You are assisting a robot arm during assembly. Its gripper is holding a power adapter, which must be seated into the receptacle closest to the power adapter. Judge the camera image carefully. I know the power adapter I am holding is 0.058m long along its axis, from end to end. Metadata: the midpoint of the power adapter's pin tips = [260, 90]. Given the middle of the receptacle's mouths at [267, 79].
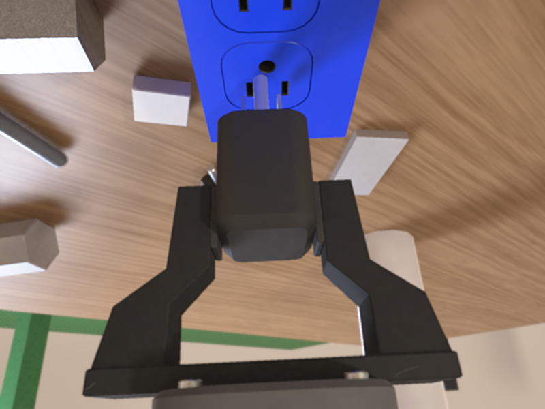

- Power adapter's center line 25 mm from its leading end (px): [263, 150]
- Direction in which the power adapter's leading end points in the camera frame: [-0.05, -0.89, 0.44]
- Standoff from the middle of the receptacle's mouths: 3.8 mm
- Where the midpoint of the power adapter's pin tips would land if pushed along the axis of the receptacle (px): [260, 82]
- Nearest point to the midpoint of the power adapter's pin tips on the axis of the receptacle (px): [267, 87]
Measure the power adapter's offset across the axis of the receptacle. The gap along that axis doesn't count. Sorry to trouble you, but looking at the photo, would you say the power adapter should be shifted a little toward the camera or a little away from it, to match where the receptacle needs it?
toward
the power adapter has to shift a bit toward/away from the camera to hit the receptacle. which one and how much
toward, 1.4 mm
